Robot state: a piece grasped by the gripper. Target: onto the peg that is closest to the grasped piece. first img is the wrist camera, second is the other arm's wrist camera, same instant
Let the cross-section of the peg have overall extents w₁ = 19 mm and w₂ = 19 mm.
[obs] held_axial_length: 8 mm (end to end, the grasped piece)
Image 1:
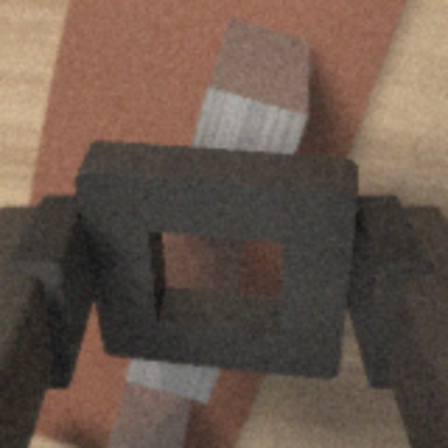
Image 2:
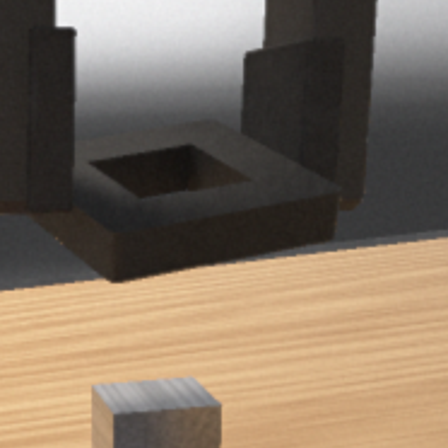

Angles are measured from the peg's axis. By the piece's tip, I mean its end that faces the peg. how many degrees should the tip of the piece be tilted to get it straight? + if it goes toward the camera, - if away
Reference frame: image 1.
-13°

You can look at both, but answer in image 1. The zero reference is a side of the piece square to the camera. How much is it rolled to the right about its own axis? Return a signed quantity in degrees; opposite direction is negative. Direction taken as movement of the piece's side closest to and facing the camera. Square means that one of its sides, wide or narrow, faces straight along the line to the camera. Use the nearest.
-10

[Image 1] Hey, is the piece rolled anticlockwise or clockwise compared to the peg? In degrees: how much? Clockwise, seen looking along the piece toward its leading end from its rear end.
15° anticlockwise

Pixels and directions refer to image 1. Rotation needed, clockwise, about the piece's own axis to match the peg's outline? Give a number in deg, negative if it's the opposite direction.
15

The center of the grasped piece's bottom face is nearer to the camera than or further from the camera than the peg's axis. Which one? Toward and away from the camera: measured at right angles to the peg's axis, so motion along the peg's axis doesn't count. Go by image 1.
further

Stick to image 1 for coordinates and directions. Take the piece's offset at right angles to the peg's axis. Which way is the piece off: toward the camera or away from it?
Away from the camera, 4.0 mm.
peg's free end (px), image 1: [243, 146]
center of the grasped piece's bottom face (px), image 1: [224, 248]
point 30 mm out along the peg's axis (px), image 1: [228, 224]
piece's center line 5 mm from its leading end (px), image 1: [219, 270]
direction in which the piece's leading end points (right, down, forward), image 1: [0.15, -0.67, 0.73]
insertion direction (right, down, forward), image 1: [0.10, -0.50, 0.86]
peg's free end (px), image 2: [154, 394]
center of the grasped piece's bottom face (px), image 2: [164, 219]
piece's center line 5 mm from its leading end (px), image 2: [166, 189]
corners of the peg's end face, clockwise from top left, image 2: [91, 384], [192, 376], [222, 404], [113, 413]
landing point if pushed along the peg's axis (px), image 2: [162, 400]
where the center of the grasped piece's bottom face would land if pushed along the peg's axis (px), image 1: [240, 164]
